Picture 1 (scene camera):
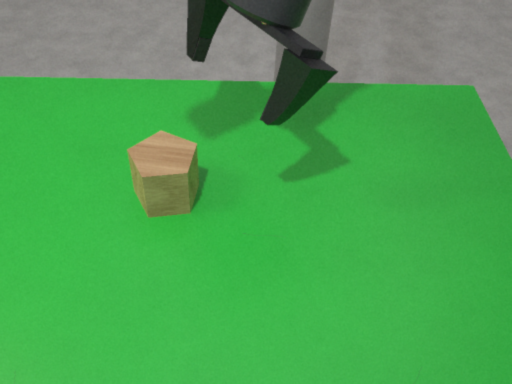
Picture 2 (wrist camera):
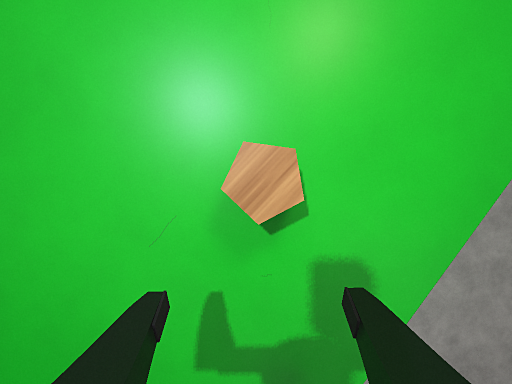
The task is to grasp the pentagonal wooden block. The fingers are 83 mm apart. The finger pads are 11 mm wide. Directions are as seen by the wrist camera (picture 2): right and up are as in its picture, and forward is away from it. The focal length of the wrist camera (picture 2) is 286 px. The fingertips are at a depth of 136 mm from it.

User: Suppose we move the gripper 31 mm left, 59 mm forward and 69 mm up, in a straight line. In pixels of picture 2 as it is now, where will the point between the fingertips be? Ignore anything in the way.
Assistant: (210, 163)

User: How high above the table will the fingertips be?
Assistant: 19 mm

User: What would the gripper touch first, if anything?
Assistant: The pentagonal wooden block

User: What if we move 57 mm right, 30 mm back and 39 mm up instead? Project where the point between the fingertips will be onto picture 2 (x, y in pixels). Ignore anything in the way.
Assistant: (410, 222)

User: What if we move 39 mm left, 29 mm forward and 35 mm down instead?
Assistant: (188, 340)
